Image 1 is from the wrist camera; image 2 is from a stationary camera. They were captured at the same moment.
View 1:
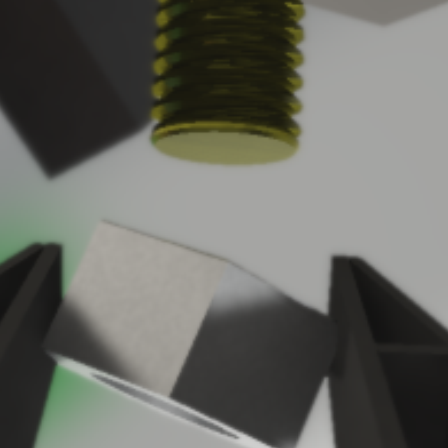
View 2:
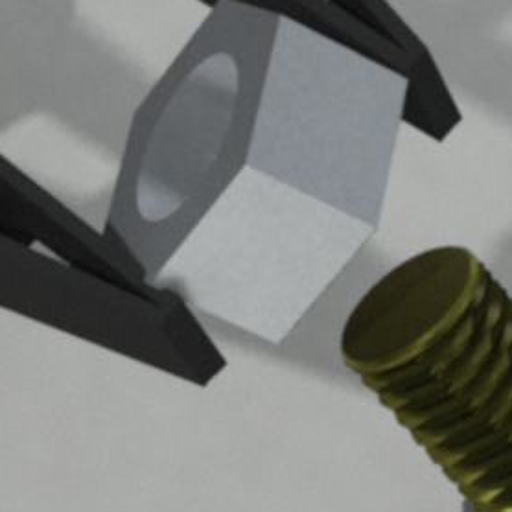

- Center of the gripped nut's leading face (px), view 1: [219, 282]
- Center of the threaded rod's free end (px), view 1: [225, 149]
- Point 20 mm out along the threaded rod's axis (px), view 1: [216, 343]
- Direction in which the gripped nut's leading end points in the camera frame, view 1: [0.39, -0.90, 0.18]
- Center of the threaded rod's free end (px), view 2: [405, 303]
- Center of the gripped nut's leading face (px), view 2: [313, 198]
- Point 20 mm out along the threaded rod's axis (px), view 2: [272, 151]
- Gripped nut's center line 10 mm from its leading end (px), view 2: [220, 153]
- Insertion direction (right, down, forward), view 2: [0.65, 0.69, 0.33]
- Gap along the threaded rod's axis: 14 mm
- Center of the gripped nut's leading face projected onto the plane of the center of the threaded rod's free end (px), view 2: [404, 303]
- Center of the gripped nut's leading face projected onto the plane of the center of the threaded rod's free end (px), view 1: [225, 149]
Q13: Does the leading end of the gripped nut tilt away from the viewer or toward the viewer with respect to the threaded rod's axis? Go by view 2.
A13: Away
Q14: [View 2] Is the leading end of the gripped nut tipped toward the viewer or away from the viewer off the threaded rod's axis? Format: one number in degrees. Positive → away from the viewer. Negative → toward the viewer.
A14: 3
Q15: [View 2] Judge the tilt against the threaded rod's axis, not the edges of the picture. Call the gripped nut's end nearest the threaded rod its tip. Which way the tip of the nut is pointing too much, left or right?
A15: It points too much to the right.
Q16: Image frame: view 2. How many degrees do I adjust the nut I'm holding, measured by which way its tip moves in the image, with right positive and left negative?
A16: -21°
